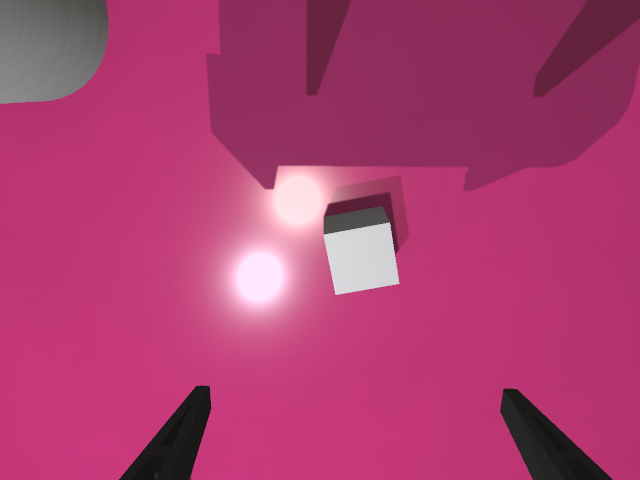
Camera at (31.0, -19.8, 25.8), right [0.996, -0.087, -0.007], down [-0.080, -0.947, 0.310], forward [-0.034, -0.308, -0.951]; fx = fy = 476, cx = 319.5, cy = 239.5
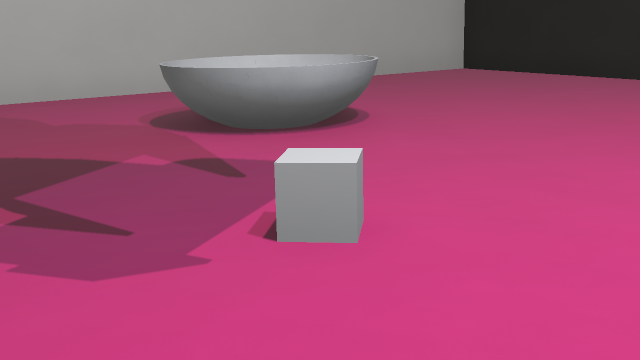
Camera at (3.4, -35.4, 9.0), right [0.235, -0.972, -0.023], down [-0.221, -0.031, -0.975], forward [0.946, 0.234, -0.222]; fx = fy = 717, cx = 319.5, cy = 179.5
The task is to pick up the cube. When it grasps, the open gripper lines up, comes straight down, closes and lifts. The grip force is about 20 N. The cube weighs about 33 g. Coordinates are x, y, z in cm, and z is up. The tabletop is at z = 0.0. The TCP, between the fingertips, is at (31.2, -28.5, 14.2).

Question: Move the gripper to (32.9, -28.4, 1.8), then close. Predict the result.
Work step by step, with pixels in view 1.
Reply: Open fingertips: (293, 249) and (451, 250)
Their height above the table: 1.8 cm
Way in: clear.
The fingers overlap it by 1.5 cm from their tips.
Width at the pads: 3.4 cm
Once gripped, the pads press on it about 10° from head-on.
Weight: about 33 g
Center of mass: (359, 248), 0.0 cm horizontally from the middle of where it's gripped
The pads can hold that.
Answer: It's held firmly, and lifts cleanly.
